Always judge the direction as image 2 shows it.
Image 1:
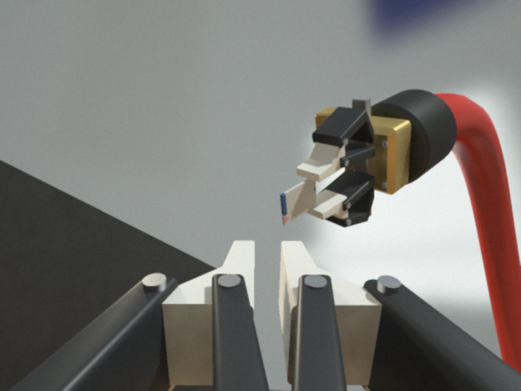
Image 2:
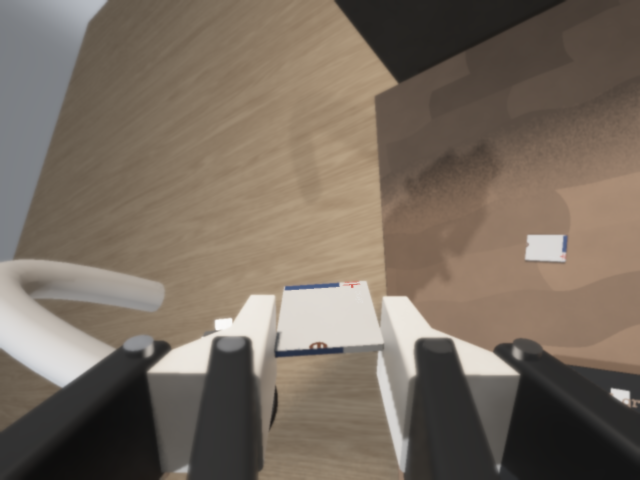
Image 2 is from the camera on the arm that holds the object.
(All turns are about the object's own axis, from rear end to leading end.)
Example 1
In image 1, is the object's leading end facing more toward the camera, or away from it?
Toward
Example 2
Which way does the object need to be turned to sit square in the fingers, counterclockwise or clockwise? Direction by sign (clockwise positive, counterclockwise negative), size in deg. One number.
5
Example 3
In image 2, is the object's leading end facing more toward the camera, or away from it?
Away
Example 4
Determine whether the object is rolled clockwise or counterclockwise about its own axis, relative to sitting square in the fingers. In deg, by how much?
Counterclockwise, 5°
